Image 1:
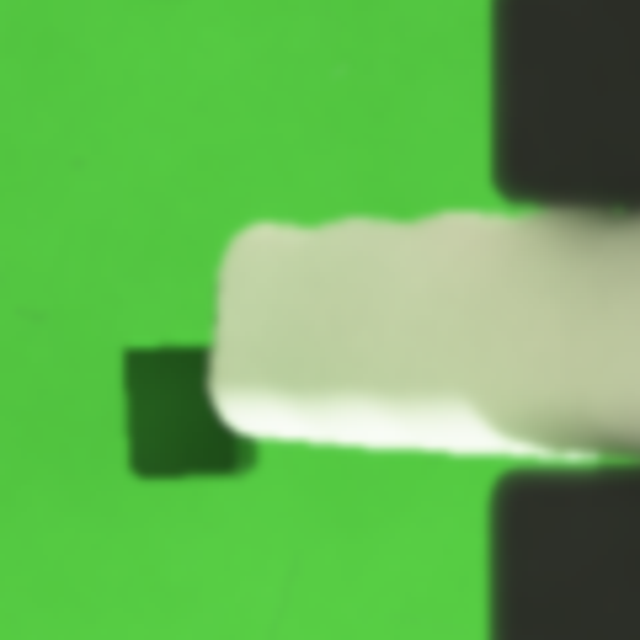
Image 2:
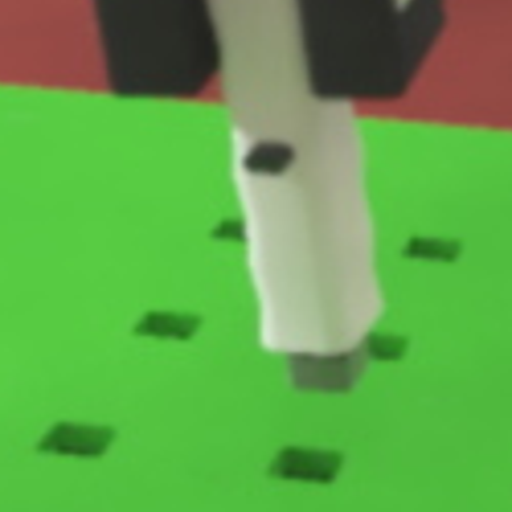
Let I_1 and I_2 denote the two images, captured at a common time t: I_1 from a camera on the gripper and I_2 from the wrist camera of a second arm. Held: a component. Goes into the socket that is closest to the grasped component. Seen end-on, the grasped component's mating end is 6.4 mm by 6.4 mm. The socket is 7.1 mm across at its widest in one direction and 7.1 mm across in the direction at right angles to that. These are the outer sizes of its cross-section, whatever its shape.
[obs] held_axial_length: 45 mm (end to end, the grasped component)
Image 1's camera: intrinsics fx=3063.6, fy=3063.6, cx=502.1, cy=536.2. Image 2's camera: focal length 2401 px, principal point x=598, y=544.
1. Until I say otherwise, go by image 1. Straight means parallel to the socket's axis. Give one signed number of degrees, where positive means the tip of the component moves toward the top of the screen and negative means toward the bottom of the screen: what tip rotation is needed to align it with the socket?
-6.4
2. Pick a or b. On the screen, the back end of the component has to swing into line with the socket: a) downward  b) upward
b
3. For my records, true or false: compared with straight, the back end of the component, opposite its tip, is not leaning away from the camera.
False
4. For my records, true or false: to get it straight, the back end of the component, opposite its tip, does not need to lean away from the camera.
True
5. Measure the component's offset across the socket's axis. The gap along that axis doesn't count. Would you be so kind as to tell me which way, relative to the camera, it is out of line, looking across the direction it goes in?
Away from the camera
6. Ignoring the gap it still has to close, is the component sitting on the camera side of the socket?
No
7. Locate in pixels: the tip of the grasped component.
x=269, y=336
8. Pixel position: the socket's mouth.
x=191, y=408
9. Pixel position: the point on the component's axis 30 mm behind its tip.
x=615, y=337
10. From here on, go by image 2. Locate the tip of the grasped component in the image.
x=331, y=376
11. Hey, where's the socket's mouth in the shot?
x=306, y=464
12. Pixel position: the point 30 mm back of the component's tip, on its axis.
x=289, y=92
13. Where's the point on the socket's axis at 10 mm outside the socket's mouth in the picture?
x=305, y=374
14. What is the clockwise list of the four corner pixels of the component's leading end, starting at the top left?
x=312, y=358, x=372, y=363, x=350, y=395, x=289, y=390
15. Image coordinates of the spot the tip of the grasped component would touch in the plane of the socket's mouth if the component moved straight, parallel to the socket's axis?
x=332, y=469
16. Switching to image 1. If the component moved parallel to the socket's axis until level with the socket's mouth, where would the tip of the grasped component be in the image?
x=196, y=354
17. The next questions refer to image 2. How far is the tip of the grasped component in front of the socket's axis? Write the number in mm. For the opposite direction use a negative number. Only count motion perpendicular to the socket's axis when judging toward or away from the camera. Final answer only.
1.2
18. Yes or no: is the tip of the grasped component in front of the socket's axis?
Yes
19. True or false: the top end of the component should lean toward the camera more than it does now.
False
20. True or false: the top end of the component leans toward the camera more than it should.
True
